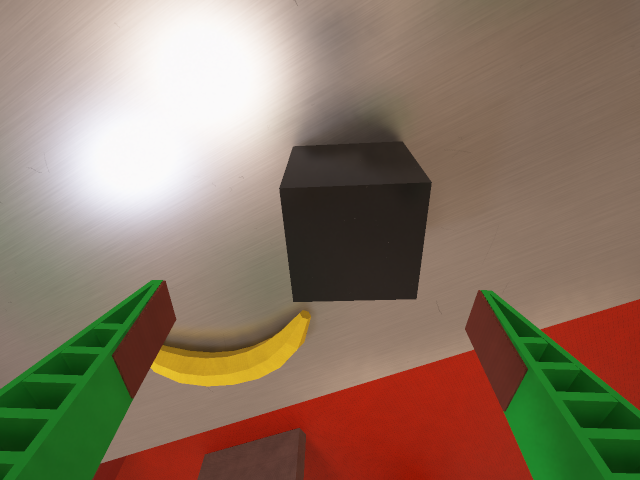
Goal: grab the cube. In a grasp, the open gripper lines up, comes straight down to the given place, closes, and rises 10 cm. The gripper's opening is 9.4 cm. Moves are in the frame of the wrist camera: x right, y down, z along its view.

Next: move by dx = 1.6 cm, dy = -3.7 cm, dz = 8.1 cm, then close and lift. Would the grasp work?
Yes

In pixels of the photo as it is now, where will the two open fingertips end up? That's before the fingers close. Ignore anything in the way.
(265, 207) and (433, 212)

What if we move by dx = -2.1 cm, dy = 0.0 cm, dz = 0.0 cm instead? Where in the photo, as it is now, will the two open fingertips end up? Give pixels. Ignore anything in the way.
(104, 300) and (403, 310)

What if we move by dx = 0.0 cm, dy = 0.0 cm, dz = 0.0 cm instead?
(171, 299) and (470, 309)
